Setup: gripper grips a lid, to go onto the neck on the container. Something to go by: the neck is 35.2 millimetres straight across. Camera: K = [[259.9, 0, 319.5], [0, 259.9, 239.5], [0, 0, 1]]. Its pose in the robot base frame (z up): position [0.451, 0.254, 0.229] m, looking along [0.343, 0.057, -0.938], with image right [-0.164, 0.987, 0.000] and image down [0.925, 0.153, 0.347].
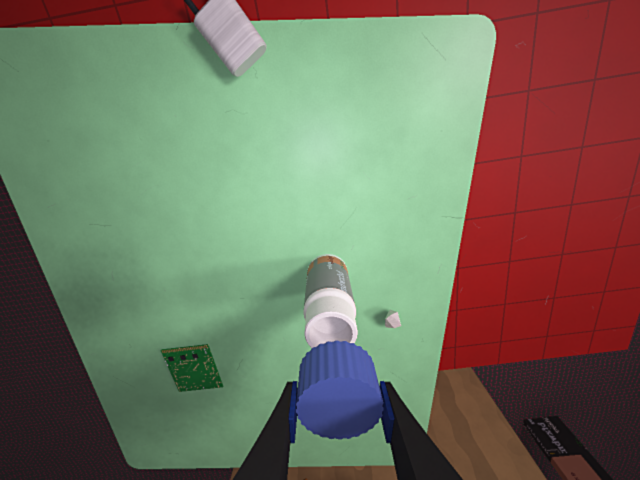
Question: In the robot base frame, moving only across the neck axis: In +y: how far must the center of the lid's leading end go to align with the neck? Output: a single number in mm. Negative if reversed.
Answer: -2
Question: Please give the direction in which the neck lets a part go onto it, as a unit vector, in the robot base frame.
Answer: [0.00, 0.00, -1.00]
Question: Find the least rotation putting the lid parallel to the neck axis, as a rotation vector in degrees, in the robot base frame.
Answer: [0, 0, 0]
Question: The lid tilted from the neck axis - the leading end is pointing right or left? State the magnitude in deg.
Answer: 0 degrees
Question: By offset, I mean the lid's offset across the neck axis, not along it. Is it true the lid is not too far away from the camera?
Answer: Yes
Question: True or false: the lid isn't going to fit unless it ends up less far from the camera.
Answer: False
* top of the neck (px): [331, 334]
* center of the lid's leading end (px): [336, 370]
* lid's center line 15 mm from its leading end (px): [338, 395]
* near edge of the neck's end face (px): [329, 313]
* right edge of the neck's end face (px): [356, 333]
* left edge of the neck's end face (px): [305, 336]
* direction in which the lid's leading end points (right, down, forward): [0.00, -0.35, 0.94]
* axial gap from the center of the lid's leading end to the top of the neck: 31 mm
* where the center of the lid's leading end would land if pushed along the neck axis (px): [334, 332]
